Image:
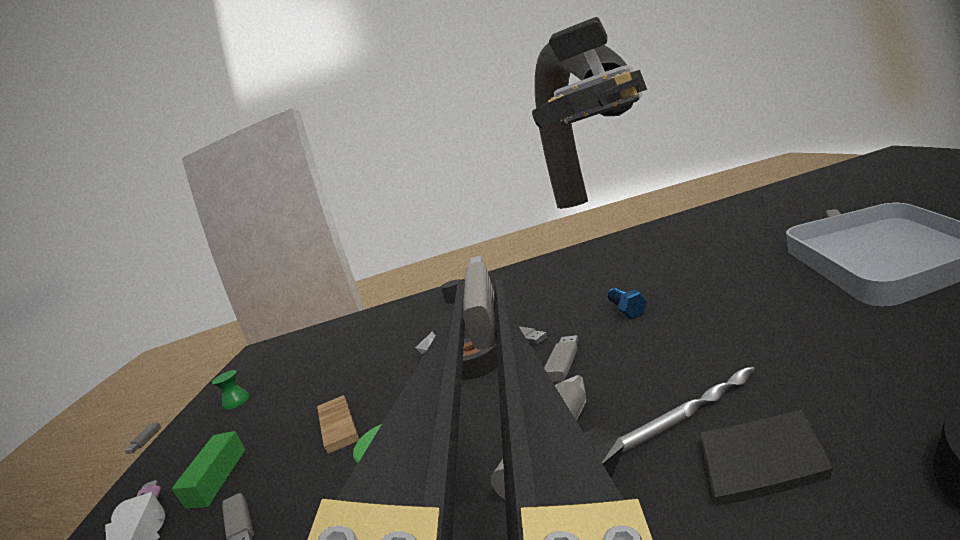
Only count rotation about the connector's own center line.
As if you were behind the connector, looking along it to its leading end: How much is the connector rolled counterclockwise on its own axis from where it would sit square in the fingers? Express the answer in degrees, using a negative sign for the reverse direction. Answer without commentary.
17
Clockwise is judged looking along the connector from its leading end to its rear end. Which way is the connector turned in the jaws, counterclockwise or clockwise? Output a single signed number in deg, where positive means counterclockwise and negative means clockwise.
-17
